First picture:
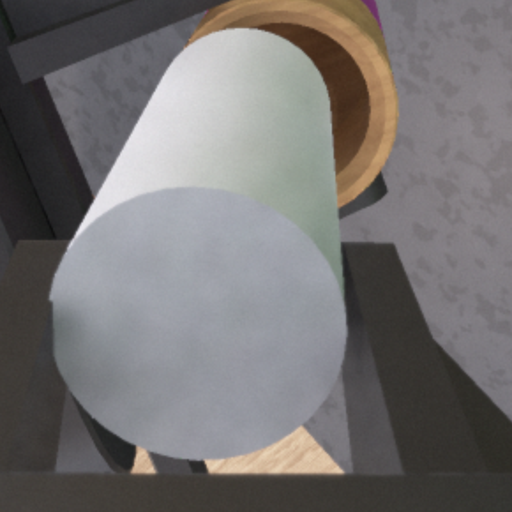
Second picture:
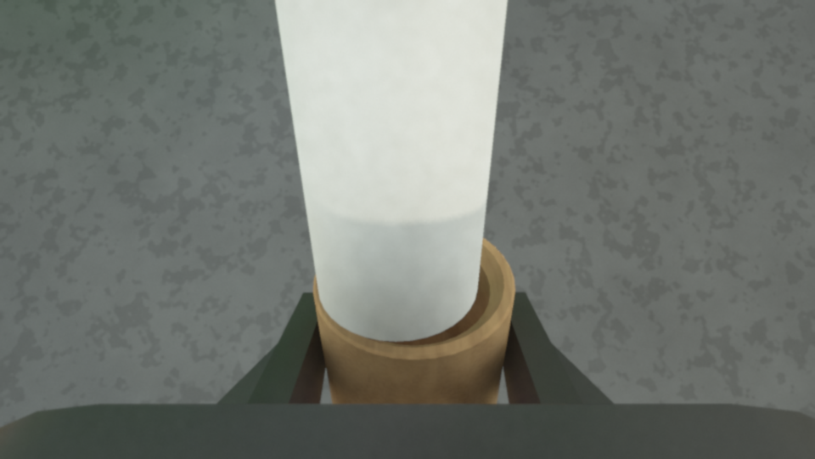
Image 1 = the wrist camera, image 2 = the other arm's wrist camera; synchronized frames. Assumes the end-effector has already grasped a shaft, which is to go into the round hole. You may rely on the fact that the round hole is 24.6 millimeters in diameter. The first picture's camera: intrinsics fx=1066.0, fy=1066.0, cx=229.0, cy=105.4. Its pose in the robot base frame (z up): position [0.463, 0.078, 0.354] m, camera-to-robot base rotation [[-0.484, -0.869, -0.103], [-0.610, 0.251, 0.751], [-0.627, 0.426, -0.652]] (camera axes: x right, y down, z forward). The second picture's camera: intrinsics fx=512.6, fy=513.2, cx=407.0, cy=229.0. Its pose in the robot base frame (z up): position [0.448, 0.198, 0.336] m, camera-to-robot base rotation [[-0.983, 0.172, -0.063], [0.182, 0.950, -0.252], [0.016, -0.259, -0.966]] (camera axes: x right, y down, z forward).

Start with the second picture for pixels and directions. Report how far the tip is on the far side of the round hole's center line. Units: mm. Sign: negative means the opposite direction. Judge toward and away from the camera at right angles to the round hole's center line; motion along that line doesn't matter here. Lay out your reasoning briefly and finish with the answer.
The second picture: tip at (397, 280), round hole at (413, 276)
The first picture: tip at (242, 114), round hole at (280, 113)
Let g be the gap along the axis, d the offset away from the second picture's camera, and s the offset to the right in the second picture
s ≈ -2.5 mm
In the second picture it looks -0.6 mm out along the axis: 0.73 g + 0.68 d + 0.01 s = -0.6
In the first picture it looks -5.0 mm across the axis (right is positive): 0.87 d + 0.5 s = -5.0
Solving: g = 3.2 mm, d = -4.3 mm
Answer: -4.3
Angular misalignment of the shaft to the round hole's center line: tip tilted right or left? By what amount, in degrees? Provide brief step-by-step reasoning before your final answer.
Tip at (397, 280)
30 mm back along its center line: (393, 85)
If it were straight, that would be at (392, 87)
The difference has a component of 1.4 px right
At about 8.77 px/mm, that's 1.4 / 8.77 = 0.2 mm
Its tail end leans asin(0.2 / 30) = 0° that way
Answer: 0°
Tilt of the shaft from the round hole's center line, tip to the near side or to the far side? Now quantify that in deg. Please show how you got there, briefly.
If it were straight, the shaft would be seen about 47° from end-on
It's seen about 48° from end-on
Its tail end leans 48 - 47 = 1° to the far side, so its tip points to the near side
Answer: Near side, 1°
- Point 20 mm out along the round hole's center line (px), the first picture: (273, 159)
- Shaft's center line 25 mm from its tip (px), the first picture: (229, 174)
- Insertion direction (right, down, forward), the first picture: [0.09, -0.26, 0.96]
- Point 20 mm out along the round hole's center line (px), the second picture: (413, 168)
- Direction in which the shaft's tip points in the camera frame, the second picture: [0.01, 0.80, 0.60]
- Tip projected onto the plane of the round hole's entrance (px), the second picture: (398, 296)
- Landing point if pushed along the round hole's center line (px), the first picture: (244, 107)
